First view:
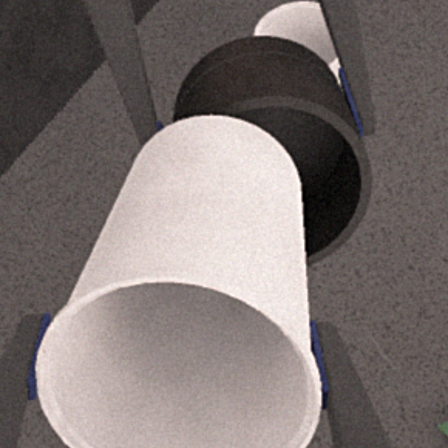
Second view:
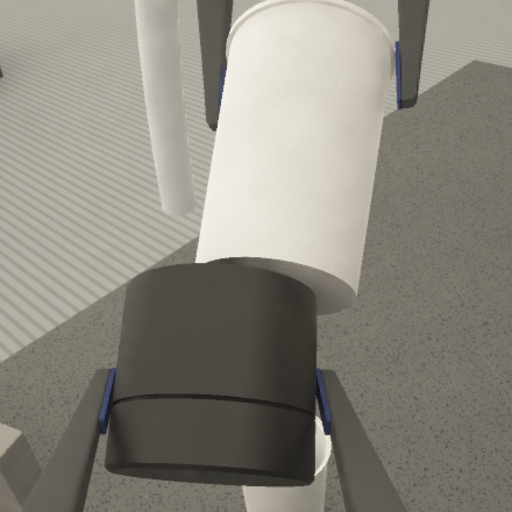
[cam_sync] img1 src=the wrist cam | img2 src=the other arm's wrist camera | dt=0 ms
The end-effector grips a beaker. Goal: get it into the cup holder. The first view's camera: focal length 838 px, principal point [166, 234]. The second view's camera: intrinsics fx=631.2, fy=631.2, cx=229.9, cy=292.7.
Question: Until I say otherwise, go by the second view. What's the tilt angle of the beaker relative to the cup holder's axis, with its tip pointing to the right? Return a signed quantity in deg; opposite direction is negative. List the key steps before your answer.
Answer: Tip at [273, 289]
50 mm back along its center line: [295, 147]
If it were straight, that would be at [279, 148]
The difference has a component of 16.2 px to the right
At about 3.03 px/mm, that's 16.2 / 3.03 = 5.3 mm
Its rear end leans asin(5.3 / 50) = 6° that way, so its tip points to the left
Final answer: -6

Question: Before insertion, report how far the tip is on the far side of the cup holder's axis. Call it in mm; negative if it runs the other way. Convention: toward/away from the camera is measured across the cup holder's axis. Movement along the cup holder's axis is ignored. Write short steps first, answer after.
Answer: The second view: tip at [273, 289], cup holder at [221, 299]
The first view: tip at [214, 195], cup holder at [269, 190]
Let g be the gap along the axis, d the offset away from the second view's camera, and s the offset to the right in the second view
s ≈ 15.8 mm
In the second view it looks 4.3 mm out along the axis: 0.94 g - 0.33 d + 0.01 s = 4.3
In the first view it looks -1.3 mm out along the axis: 0.48 g + 0.88 d + 0.05 s = -1.3
Solving: g = 3.0 mm, d = -4.0 mm
Final answer: -4.0

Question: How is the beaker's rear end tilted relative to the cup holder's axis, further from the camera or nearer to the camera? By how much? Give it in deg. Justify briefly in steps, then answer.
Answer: Tip at [273, 289]
50 mm back along its center line: [295, 147]
If it were straight, that would be at [279, 148]
The difference has a component of 2.3 px nearer to the camera
At about 1.7 px/mm, that's 2.3 / 1.7 = 1.4 mm
Its rear end leans asin(1.4 / 50) = 2° that way, so its tip points further from the camera
Final answer: 2° nearer

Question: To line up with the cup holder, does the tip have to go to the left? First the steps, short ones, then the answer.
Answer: Tip at [273, 289], cup holder at [221, 299]
Gap along the axis ≈ 2.9 mm
Pushed straight in, it lands at [273, 298]
Its miss has a component of 51.5 px to the right
Scale that way ≈ 3.26 px/mm
Offset = 51.5 / 3.26 = 15.8 mm
Final answer: Yes
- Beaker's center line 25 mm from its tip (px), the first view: [205, 240]
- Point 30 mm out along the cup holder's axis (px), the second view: [227, 213]
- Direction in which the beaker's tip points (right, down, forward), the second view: [-0.17, 0.94, -0.31]
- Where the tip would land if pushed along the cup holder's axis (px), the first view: [213, 190]

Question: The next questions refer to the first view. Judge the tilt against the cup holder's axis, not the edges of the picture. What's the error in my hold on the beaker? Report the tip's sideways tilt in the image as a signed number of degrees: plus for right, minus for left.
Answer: 6°
